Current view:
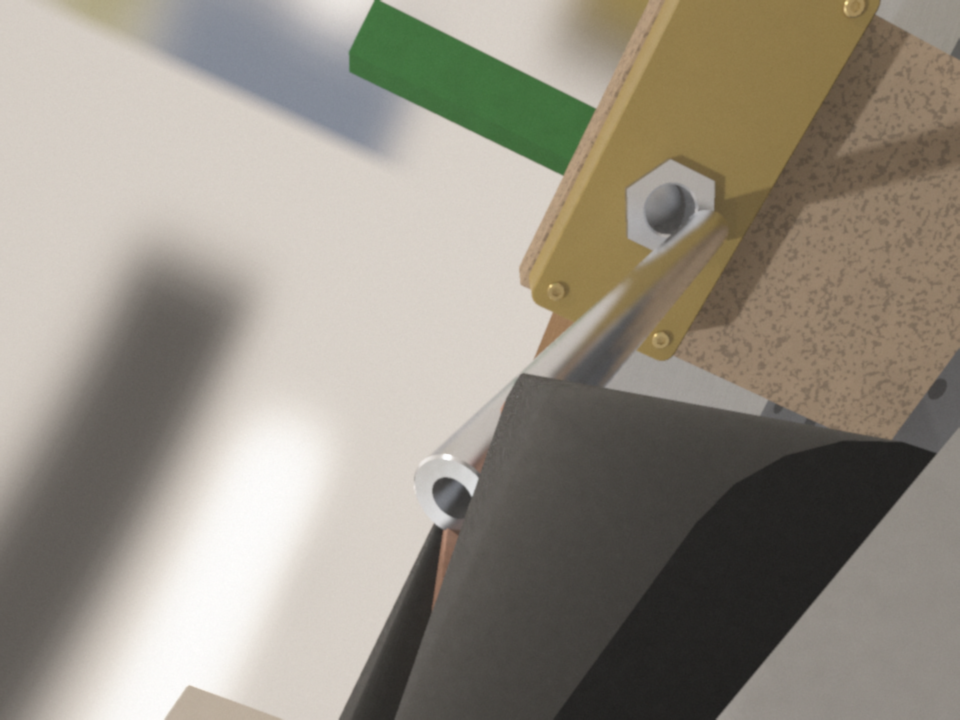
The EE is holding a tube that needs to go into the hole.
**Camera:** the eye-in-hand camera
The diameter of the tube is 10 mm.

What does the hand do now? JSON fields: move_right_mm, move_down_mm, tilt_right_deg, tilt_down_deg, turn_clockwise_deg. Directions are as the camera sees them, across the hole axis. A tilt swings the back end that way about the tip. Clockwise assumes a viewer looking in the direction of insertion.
{"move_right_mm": -8.0, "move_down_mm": -4.3, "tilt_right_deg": 27, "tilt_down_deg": -5, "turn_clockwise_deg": 0}
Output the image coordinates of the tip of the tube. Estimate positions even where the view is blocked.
(706, 230)
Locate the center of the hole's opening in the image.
(670, 210)
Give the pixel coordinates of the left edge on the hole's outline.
(645, 210)
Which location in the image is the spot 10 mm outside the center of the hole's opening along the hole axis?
(680, 216)
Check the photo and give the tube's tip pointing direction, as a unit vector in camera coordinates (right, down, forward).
[0.47, -0.38, 0.79]
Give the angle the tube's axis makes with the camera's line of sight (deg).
18°
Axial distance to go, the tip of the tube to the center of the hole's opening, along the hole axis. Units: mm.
Unclear when looking along the axis: probably 0 to 13 mm. A side view would help.
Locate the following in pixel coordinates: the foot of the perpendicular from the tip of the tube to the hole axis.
(674, 212)
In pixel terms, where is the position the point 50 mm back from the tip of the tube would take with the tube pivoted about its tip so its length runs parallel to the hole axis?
(785, 279)
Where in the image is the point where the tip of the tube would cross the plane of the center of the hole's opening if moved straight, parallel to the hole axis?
(702, 228)
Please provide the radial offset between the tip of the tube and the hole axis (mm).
9.0 mm
